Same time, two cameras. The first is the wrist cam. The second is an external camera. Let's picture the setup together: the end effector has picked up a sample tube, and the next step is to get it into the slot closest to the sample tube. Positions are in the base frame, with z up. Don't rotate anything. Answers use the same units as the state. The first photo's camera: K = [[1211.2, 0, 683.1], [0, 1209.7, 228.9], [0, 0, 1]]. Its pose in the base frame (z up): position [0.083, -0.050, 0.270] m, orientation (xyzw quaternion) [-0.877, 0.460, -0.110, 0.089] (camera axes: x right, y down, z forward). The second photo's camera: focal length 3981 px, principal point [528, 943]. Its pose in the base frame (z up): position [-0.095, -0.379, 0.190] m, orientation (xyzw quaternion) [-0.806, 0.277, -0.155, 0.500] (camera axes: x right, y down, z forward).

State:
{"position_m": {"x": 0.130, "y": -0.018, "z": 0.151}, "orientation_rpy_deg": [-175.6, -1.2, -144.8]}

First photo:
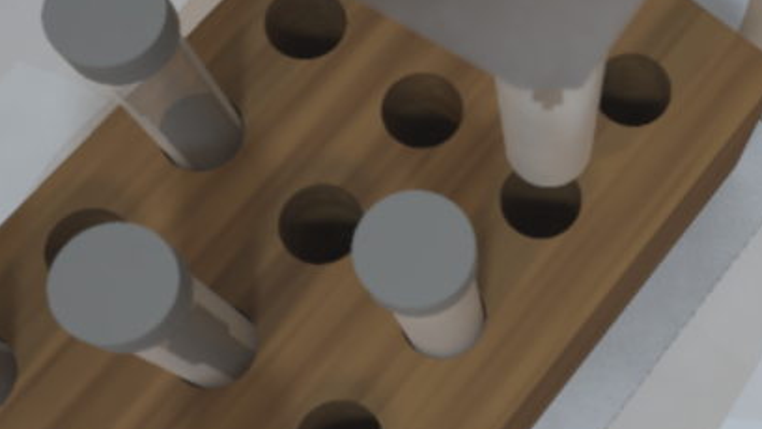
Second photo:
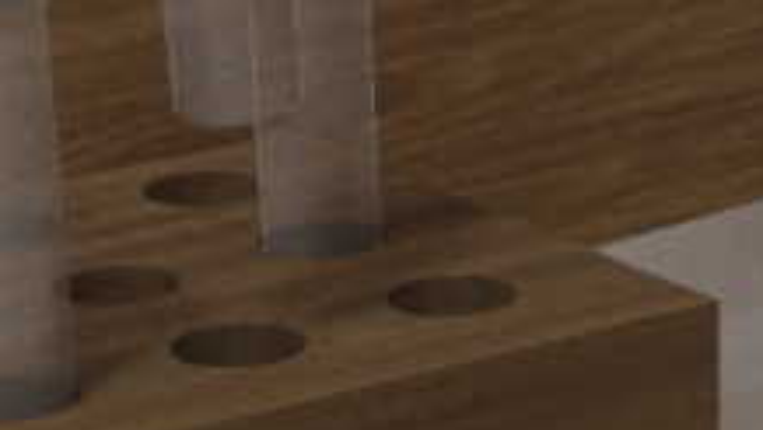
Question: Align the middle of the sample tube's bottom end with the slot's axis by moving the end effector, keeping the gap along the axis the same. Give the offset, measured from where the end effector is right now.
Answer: {"x": -0.002, "y": 0.000, "z": 0.000}
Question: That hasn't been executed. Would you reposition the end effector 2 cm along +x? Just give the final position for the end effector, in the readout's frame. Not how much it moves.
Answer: {"x": 0.150, "y": -0.018, "z": 0.151}
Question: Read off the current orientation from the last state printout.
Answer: [-175.6, -1.2, -144.8]
